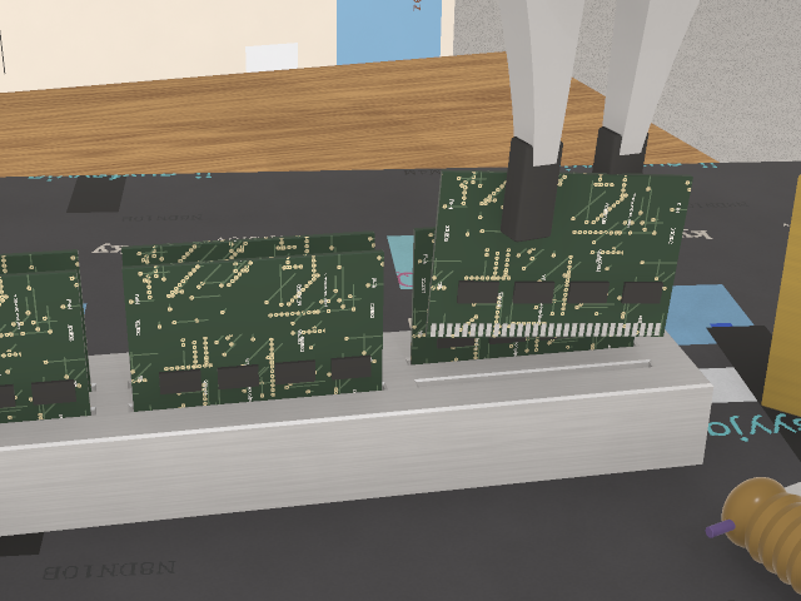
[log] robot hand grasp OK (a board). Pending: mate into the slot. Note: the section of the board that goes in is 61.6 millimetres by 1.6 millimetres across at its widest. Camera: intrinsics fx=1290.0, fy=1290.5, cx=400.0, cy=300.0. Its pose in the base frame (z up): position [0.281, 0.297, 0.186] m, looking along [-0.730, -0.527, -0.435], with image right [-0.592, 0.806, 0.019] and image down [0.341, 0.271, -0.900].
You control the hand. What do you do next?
Tilt the board's tail end 3° to the left, pivoting on its leading end. Roll it 3° anticlockwise, as seen from its tail end. Shift the board 2 mm to the left and 5 mm further from the camera. Then push it straight in.
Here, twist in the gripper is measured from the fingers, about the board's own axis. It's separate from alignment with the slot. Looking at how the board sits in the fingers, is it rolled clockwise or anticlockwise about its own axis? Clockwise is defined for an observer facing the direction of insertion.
clockwise
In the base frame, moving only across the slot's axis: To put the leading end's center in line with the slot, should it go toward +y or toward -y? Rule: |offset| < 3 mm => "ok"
-y
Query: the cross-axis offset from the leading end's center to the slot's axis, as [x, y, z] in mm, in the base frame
[-3.3, -3.7, 0.0]
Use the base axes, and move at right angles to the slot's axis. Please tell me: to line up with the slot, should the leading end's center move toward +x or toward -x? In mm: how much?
3 mm -x
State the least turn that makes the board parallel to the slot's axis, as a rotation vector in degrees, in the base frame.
[3, 2, 0]
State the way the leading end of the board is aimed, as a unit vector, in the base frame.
[0.04, -0.05, -1.00]
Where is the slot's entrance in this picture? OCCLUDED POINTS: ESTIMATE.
(536, 372)
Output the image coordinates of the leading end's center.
(546, 336)
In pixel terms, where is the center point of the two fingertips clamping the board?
(568, 227)
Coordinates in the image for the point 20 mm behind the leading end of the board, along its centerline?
(556, 263)
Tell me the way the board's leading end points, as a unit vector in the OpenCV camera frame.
[-0.08, 0.90, 0.43]
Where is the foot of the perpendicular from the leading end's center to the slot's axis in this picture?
(540, 327)
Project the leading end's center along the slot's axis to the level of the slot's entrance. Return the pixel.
(542, 382)
